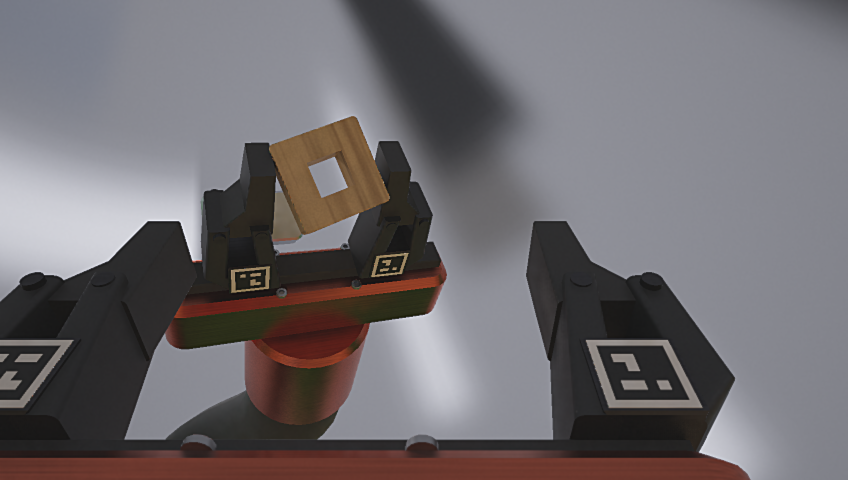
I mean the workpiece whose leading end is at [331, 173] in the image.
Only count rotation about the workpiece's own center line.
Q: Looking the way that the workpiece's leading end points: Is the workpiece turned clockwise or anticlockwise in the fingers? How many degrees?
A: 18° clockwise
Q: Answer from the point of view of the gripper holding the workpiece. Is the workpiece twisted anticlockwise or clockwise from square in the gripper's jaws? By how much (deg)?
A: 18° clockwise
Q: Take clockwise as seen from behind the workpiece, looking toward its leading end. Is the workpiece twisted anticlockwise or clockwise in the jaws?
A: clockwise
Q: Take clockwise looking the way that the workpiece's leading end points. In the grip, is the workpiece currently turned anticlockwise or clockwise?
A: clockwise
